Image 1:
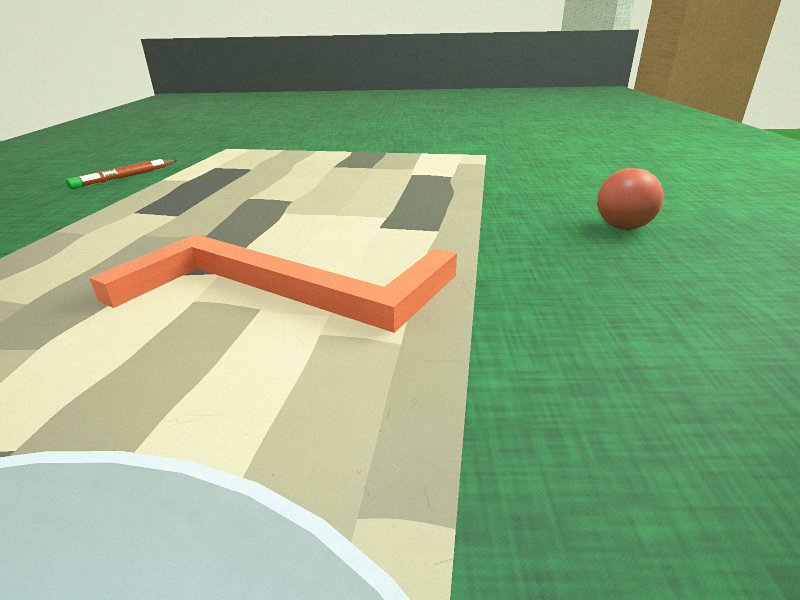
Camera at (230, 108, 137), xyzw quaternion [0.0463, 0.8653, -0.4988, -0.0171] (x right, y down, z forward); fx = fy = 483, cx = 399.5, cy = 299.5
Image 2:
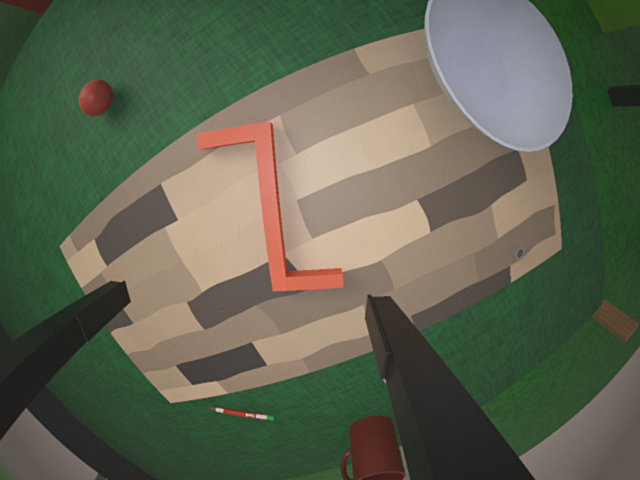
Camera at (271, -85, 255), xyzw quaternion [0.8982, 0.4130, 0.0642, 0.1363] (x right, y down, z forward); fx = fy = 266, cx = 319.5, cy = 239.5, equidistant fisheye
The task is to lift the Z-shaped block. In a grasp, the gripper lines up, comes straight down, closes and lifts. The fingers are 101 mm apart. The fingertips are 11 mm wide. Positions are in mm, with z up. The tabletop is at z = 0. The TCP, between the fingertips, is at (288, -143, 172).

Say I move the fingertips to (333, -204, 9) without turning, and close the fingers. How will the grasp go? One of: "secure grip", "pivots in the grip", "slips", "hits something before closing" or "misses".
hits something before closing

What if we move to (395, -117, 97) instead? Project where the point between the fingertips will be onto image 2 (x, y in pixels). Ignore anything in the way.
(395, 325)

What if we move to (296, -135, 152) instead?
(270, 282)

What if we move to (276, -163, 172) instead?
(182, 308)

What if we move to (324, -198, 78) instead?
(254, 310)
